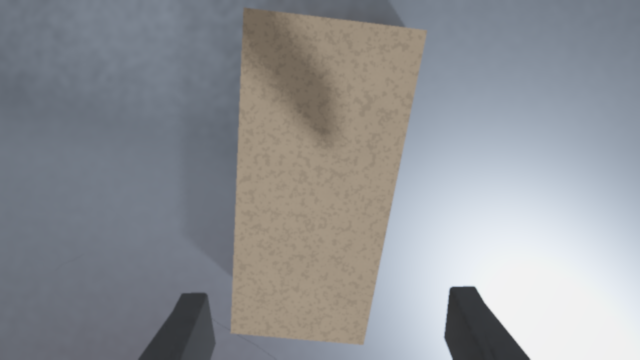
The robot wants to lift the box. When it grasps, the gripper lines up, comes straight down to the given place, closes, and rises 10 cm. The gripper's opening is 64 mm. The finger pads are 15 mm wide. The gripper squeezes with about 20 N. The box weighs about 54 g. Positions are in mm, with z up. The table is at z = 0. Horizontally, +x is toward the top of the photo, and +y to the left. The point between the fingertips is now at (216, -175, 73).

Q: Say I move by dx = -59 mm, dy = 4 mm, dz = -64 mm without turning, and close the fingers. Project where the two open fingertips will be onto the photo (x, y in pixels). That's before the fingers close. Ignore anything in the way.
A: (250, 322) and (383, 319)

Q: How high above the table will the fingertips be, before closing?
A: 8 mm

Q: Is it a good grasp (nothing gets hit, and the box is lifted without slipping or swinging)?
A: No.

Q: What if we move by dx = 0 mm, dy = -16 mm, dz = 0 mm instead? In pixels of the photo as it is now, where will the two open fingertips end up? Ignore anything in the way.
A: (268, 318) and (502, 312)

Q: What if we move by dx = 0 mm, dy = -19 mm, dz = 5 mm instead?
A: (278, 331) and (522, 325)

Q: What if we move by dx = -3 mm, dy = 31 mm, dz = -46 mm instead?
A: (164, 241) and (329, 237)

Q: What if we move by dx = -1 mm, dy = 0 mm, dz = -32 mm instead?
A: (235, 257) and (418, 252)
